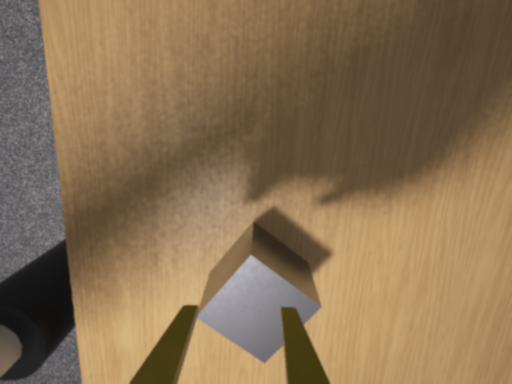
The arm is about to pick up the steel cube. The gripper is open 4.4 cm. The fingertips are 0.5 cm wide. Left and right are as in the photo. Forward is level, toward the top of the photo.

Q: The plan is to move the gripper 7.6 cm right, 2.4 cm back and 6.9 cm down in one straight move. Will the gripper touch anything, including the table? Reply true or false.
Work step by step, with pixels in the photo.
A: Path of the gripper's tip: (239, 309) to (344, 280)
Height above the table: 11.2 cm to 4.3 cm
After 7.3 cm, a finger hits the steel cube at (280, 289).
Answer: true
